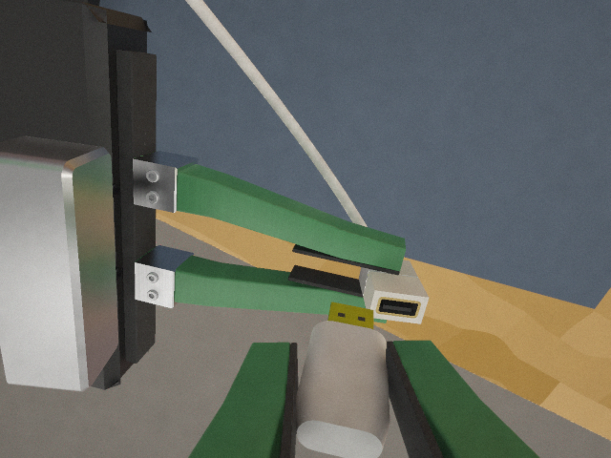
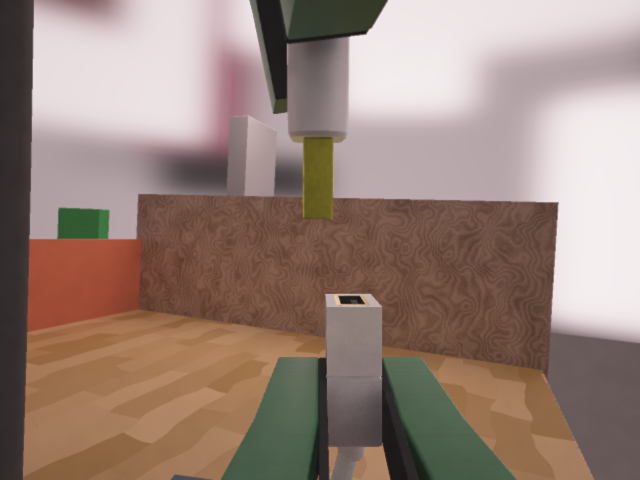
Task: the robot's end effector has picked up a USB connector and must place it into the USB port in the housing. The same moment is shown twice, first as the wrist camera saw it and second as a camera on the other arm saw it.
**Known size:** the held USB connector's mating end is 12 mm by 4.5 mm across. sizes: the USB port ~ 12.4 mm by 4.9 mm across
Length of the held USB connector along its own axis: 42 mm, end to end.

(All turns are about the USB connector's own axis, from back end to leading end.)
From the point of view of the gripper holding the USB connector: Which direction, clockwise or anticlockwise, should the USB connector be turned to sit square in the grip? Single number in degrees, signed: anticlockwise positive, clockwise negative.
8
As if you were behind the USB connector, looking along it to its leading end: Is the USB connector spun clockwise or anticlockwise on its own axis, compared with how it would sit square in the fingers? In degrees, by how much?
8° clockwise
